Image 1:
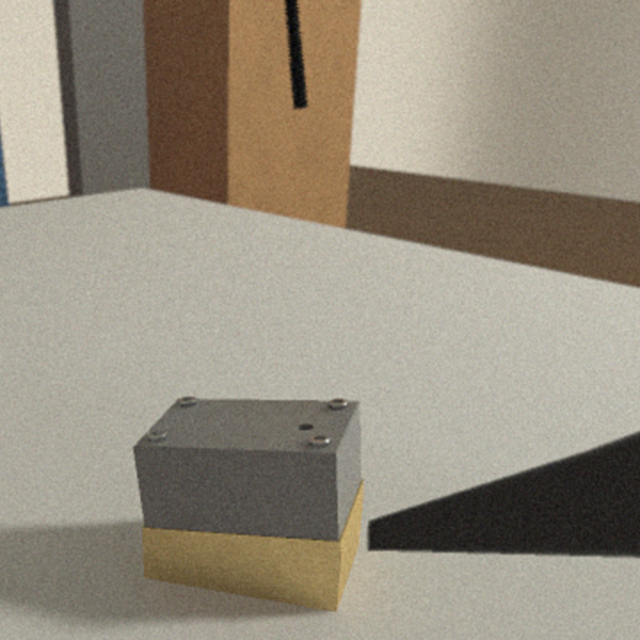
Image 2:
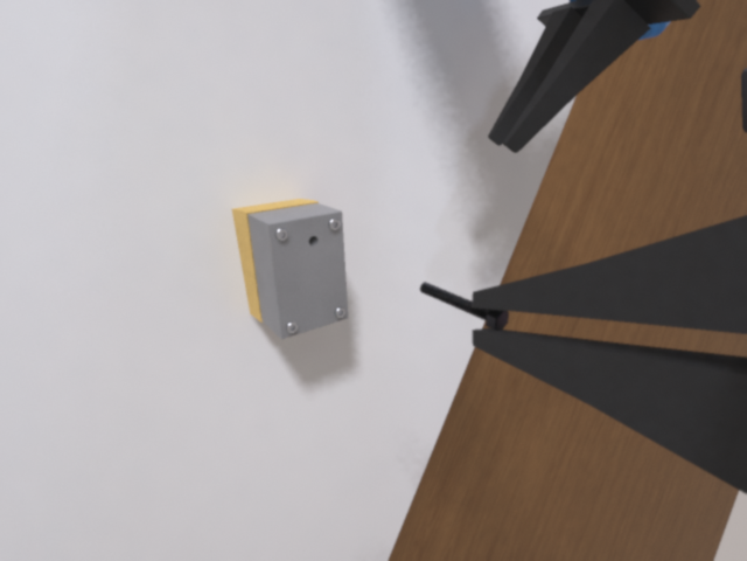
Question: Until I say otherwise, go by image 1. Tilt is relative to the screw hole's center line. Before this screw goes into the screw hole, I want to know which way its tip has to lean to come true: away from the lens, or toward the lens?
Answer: Toward the lens
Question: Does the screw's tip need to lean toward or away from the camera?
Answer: It needs to lean toward the camera.
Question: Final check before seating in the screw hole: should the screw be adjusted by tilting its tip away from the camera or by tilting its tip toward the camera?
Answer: It should be adjusted by tilting its tip 5° toward the camera.
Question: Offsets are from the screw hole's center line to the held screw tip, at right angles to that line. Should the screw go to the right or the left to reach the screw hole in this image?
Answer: The left
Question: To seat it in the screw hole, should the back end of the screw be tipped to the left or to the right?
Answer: right
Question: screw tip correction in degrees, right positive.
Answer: -3
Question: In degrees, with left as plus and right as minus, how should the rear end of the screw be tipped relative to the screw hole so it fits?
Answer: -3°
